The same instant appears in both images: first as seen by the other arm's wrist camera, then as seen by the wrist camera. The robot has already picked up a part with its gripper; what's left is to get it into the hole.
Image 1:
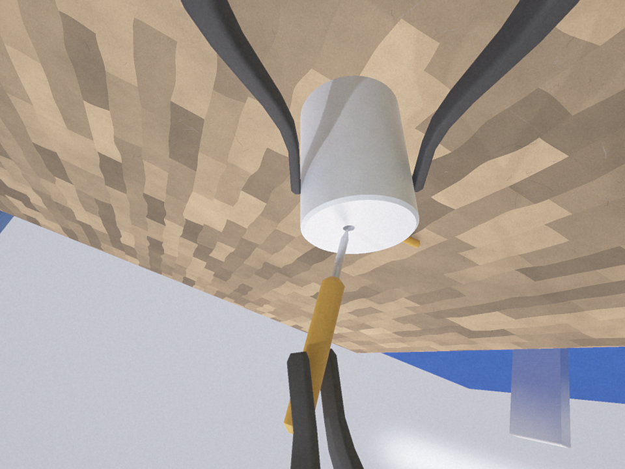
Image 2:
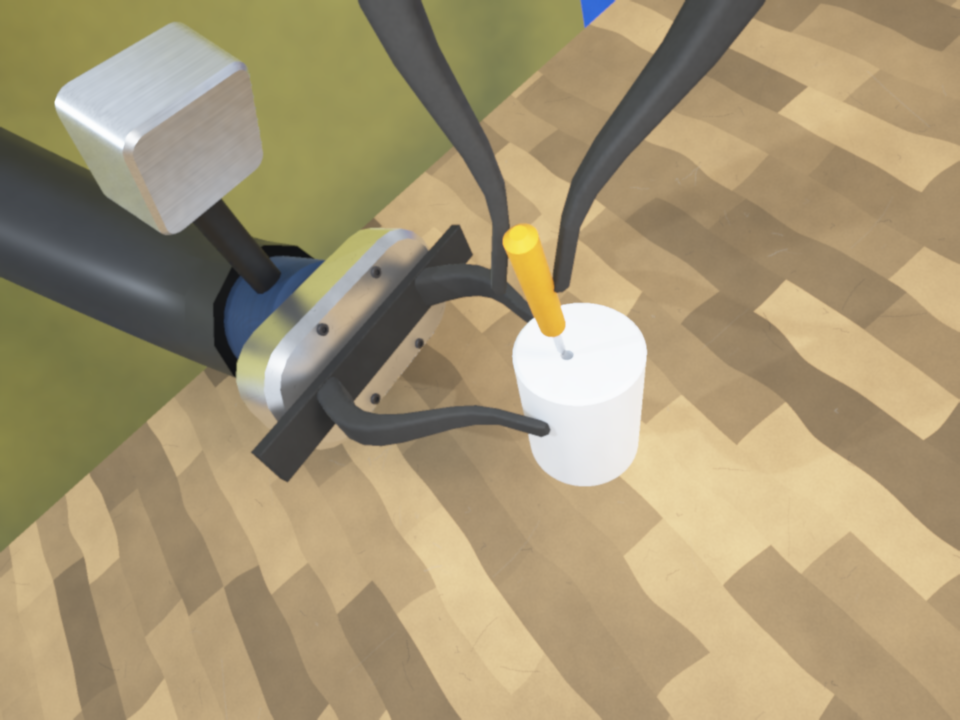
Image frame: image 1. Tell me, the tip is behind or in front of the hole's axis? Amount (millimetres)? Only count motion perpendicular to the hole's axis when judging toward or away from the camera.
In front, 1.0 mm
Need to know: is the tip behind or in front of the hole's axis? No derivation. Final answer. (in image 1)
In front
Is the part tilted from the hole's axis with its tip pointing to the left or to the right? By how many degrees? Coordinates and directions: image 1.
Right, 16°
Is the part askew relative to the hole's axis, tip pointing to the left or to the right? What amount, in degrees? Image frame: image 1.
Right, 16°
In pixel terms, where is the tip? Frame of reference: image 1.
[347, 228]
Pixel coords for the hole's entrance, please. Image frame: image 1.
[348, 228]
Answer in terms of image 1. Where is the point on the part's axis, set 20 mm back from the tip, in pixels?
[332, 286]
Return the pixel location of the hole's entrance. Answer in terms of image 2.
[567, 355]
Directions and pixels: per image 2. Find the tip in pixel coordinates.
[563, 354]
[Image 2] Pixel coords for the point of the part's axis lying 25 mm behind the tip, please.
[548, 315]
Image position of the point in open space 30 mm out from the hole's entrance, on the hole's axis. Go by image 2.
[560, 280]
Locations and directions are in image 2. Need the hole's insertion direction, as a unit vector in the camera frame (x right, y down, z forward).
[0.18, 0.62, 0.76]
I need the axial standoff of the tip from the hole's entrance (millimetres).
0.7 mm
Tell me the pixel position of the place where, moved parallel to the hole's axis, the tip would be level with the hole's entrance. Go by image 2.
[563, 355]
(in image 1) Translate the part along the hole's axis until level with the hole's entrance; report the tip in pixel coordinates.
[347, 226]
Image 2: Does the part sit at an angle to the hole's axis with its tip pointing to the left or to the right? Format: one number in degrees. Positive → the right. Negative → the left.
+6
